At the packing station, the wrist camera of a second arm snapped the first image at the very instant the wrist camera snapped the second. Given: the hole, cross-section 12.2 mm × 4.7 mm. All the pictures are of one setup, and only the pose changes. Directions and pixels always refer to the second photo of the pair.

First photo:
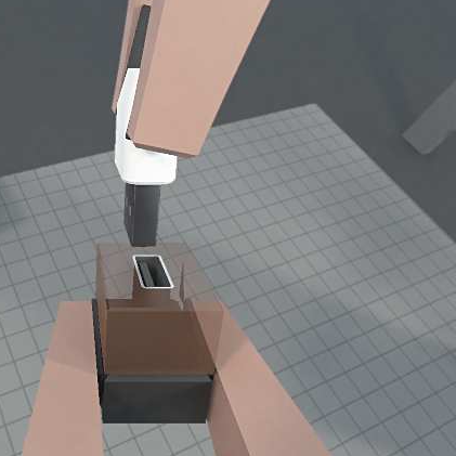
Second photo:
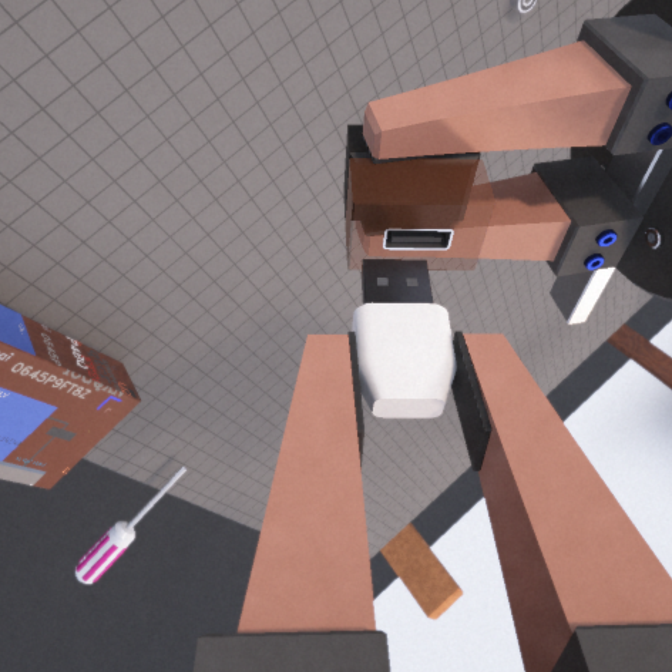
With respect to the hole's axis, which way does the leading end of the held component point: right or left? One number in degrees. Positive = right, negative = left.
1
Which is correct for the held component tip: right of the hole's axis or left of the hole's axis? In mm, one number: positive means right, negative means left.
-5.3
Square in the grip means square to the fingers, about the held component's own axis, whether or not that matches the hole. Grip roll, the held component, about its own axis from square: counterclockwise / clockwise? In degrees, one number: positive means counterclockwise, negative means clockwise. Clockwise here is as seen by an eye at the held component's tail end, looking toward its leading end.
0
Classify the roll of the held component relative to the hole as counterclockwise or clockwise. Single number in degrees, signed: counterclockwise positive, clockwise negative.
0
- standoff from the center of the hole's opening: 5.2 mm

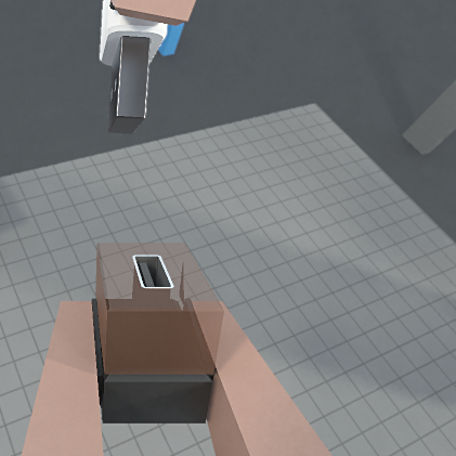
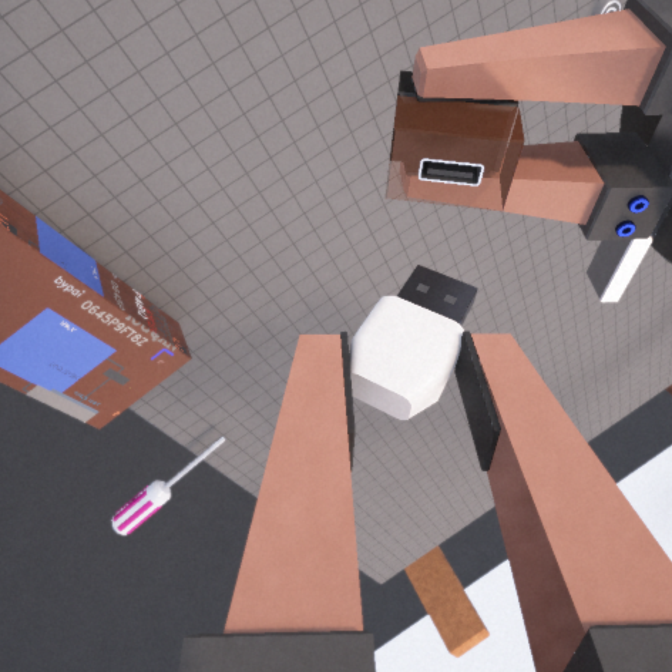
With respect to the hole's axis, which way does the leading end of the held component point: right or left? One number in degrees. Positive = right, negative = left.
20
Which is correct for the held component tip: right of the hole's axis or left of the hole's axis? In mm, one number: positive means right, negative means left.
-1.0
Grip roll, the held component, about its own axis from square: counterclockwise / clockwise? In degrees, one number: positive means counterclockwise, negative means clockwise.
-2
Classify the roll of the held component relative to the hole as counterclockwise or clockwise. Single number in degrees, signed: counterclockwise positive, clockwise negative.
0
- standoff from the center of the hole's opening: 26.3 mm

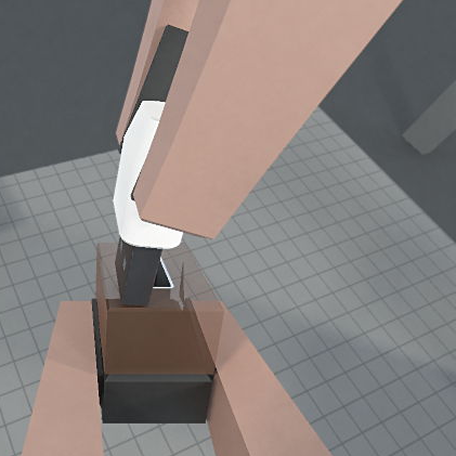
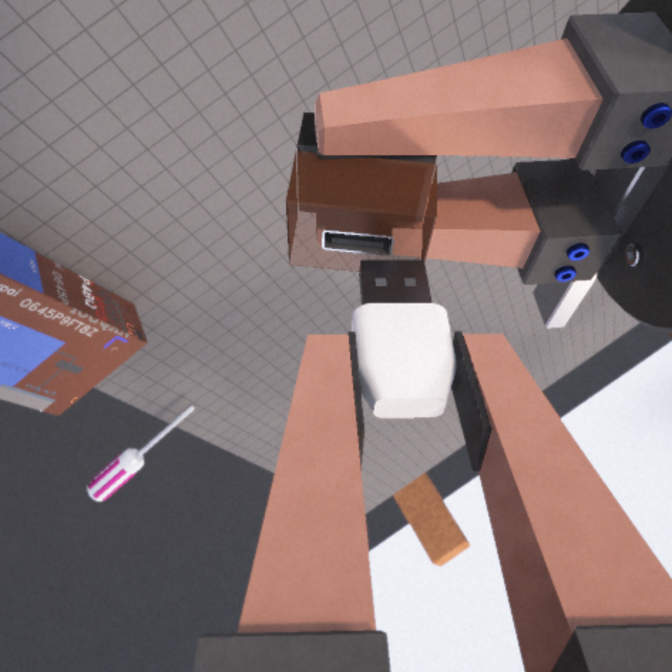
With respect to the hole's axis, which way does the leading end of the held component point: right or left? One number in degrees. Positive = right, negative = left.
-8
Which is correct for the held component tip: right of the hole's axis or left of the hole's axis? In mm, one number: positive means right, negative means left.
6.6
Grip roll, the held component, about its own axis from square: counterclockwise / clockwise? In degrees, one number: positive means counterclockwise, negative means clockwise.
0
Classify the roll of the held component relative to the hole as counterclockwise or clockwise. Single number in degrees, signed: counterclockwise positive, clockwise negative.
0
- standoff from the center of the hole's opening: 1.1 mm

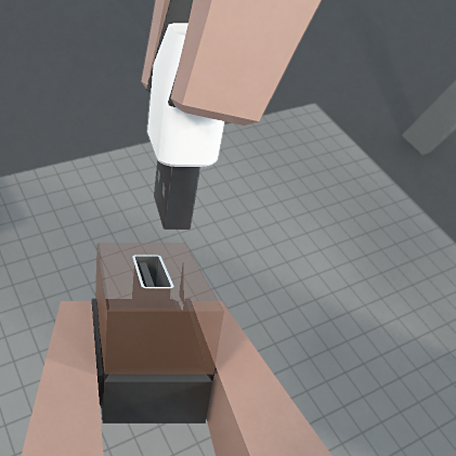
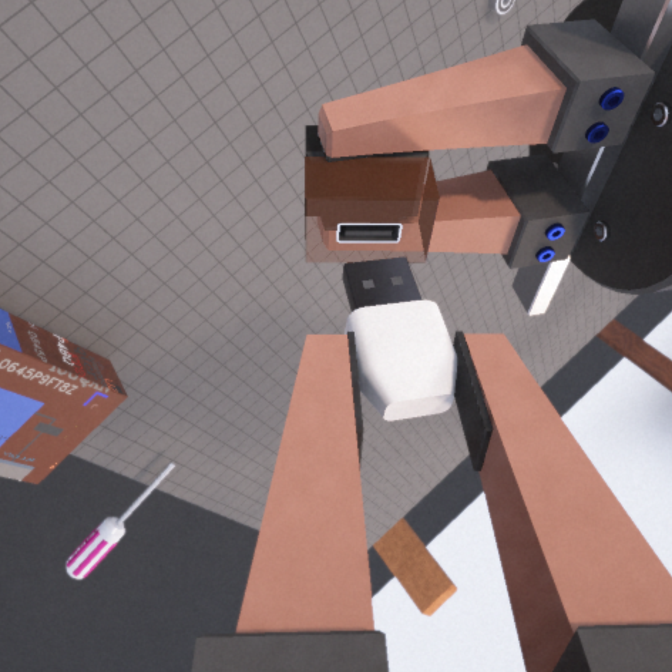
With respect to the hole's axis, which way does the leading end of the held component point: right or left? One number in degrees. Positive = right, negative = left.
-9
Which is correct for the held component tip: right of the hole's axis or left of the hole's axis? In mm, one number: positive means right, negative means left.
0.3
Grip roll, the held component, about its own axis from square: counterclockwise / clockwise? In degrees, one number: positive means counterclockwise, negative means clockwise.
-2
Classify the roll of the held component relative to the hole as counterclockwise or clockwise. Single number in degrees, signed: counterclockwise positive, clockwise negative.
-1
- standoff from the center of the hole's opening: 11.5 mm

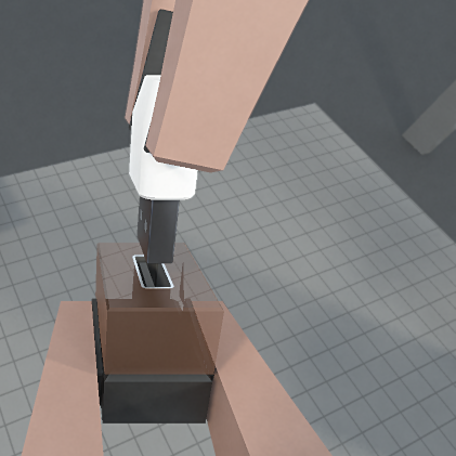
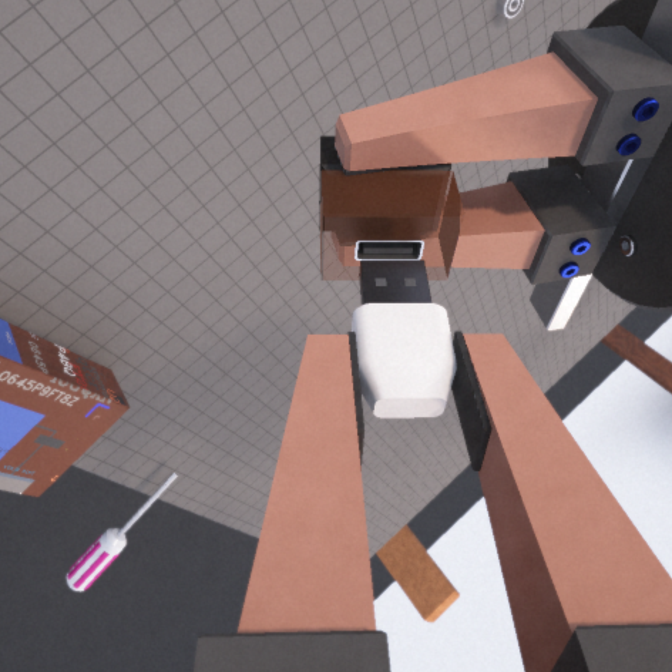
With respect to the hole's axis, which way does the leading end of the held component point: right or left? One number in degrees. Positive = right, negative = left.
0
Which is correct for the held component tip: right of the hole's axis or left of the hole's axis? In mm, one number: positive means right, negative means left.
0.0
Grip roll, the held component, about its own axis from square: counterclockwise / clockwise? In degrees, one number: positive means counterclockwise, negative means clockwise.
0
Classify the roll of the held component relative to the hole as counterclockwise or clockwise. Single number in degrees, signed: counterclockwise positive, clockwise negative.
0
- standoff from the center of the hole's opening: 4.3 mm

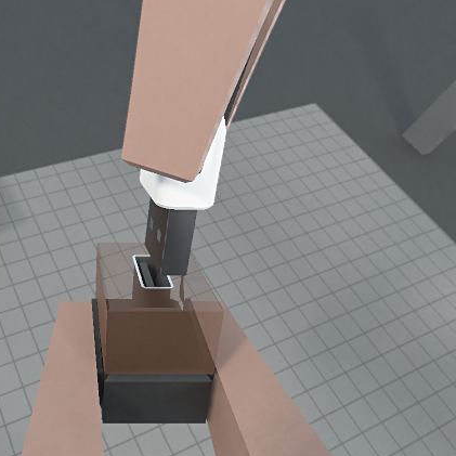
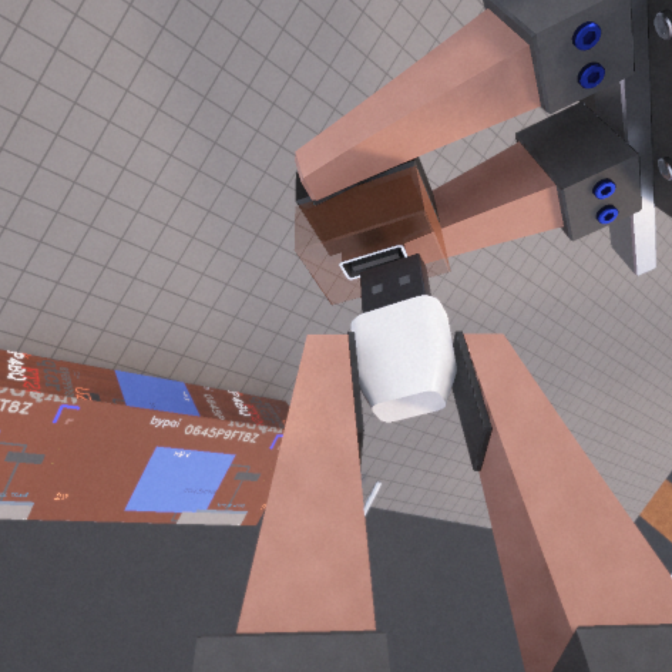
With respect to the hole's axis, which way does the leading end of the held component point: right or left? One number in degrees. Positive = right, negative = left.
1
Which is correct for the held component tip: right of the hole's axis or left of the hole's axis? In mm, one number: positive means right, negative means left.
3.4
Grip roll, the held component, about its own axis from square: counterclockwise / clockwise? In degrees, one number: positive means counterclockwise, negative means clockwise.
28
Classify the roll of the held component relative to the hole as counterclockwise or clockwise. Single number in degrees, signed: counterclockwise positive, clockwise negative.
3
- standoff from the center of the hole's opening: 4.1 mm
